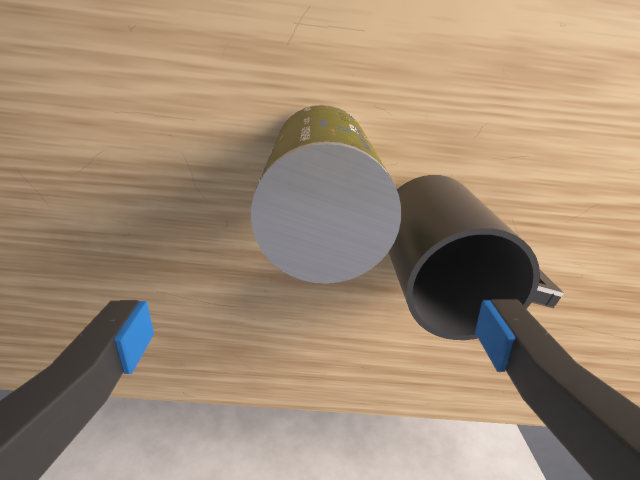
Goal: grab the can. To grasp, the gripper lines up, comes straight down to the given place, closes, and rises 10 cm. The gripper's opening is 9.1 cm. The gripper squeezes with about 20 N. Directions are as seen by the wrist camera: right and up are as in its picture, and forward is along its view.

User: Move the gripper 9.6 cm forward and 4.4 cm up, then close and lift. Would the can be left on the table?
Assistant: No

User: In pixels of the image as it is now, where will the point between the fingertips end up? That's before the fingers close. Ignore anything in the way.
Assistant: (317, 195)

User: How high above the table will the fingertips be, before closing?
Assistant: 8.7 cm

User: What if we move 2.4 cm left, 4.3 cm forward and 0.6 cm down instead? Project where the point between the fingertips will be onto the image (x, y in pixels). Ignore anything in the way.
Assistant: (253, 310)

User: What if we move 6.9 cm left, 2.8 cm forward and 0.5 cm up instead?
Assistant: (118, 286)

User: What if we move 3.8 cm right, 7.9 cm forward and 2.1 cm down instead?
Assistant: (397, 329)

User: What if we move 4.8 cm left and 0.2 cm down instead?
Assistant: (142, 323)

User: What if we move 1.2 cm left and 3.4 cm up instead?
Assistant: (273, 193)

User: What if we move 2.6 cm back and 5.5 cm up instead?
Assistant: (314, 81)

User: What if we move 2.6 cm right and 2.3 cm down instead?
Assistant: (408, 398)

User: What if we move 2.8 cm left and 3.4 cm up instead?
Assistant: (214, 196)
